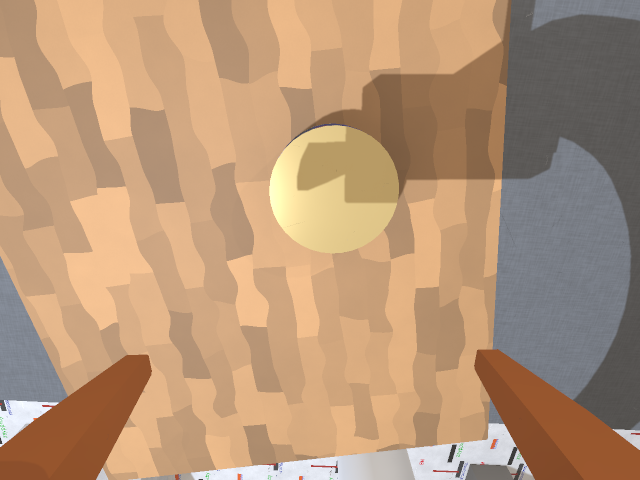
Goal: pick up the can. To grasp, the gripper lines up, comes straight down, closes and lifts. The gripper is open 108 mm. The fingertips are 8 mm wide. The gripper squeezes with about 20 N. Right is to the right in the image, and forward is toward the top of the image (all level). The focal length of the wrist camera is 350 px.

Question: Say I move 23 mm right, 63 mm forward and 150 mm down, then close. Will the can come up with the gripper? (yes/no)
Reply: no

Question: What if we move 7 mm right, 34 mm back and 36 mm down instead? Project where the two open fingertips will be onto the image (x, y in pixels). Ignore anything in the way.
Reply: [212, 370] and [446, 367]

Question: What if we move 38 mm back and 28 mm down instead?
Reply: [192, 391] and [435, 387]
